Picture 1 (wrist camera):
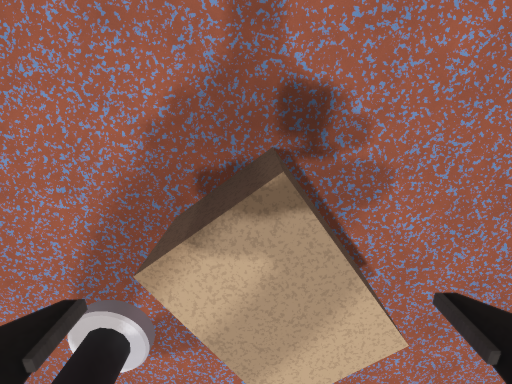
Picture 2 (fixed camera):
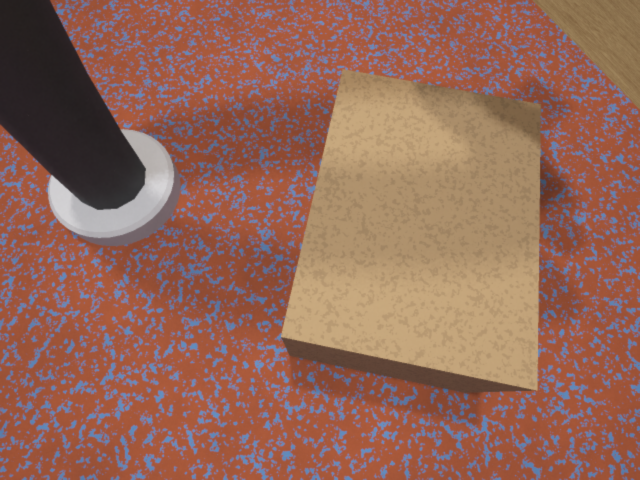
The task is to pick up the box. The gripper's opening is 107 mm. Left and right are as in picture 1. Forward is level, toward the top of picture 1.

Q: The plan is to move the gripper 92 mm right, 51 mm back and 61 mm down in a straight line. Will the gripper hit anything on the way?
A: No.
